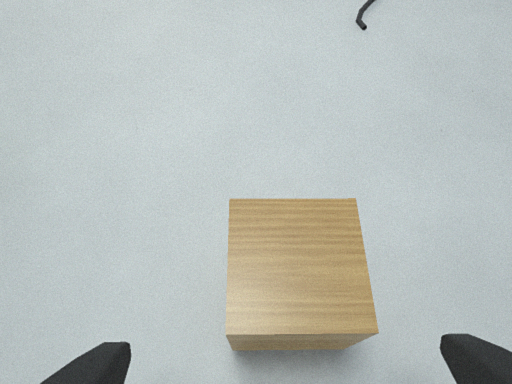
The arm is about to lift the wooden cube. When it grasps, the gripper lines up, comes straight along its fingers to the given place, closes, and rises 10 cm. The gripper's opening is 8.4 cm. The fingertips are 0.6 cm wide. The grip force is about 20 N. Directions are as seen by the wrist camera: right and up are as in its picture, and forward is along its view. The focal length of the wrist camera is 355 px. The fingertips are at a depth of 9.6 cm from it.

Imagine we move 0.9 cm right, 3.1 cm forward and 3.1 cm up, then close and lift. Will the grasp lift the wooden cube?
No

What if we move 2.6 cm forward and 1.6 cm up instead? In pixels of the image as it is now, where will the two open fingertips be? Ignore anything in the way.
(158, 269) and (401, 264)
